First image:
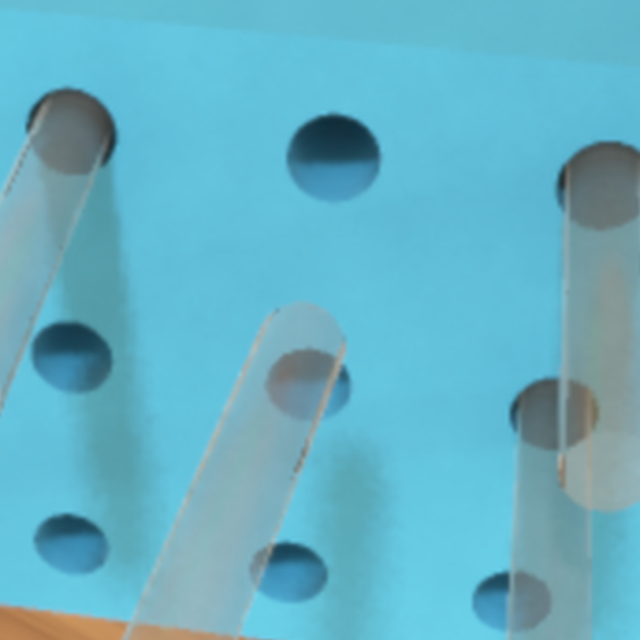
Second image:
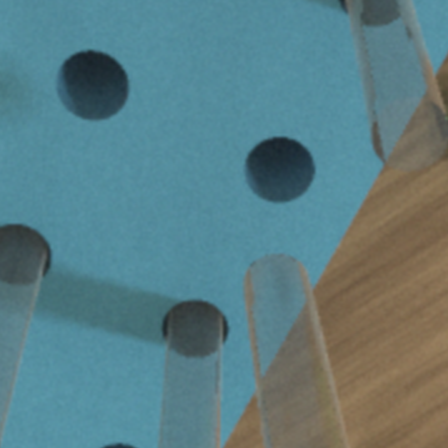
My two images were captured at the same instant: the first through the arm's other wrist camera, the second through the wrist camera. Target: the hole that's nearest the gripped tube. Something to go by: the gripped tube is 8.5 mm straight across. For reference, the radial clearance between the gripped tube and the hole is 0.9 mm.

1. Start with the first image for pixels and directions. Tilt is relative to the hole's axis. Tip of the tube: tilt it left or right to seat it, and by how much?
Left by 6°
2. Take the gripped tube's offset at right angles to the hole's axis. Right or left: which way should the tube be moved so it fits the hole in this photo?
left
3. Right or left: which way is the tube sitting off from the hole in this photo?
right
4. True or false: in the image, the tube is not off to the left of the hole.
True
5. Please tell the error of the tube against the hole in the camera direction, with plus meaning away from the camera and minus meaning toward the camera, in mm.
+0.8 mm
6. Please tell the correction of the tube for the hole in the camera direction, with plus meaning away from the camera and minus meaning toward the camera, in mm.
-0.8 mm
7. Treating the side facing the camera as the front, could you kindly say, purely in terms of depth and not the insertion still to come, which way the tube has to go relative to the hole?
Toward the front
